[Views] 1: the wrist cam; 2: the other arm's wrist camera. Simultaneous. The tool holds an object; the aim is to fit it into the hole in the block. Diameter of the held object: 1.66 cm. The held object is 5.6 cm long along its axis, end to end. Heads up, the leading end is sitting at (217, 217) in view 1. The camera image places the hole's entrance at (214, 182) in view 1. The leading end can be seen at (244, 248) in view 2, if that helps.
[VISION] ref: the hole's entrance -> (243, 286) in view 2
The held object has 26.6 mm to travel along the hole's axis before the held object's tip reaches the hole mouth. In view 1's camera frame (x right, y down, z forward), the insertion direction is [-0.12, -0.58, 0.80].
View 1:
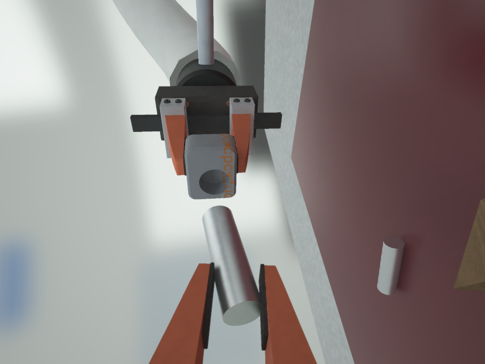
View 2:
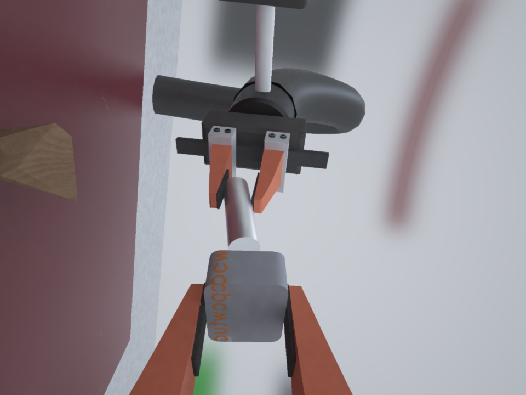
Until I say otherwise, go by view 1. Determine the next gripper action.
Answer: Tilt the object's tail end 7.6° left, pivoting on its leading end. Shift the object 4.1 mm toward the camera. Then guide it straight in.
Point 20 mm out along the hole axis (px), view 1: (216, 203)
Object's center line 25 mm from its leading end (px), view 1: (227, 252)
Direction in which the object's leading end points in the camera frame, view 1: [-0.25, -0.57, 0.78]
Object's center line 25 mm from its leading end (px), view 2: (239, 217)
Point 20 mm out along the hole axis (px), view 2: (244, 252)
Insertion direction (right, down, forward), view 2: [0.02, 0.59, -0.81]
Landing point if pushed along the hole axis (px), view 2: (242, 292)
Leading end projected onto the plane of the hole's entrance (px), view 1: (215, 187)
